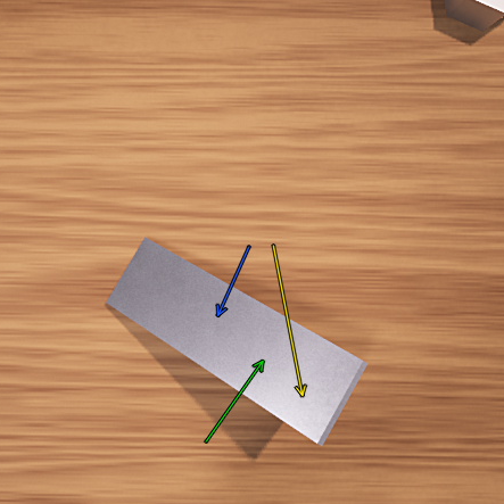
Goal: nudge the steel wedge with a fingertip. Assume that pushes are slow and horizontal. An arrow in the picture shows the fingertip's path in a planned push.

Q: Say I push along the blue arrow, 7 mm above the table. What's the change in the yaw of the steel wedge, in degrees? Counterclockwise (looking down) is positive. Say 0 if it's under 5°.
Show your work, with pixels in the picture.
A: The push goes from (249, 246) to (218, 315).
In the picture, it goes mostly down.
The center of mass is at (250, 344). Projected to the push's height, it's at (246, 342).
The push's line passes left of the center of mass.
Pushing down, left of the center of mass, turns it counterclockwise.
Answer: 29
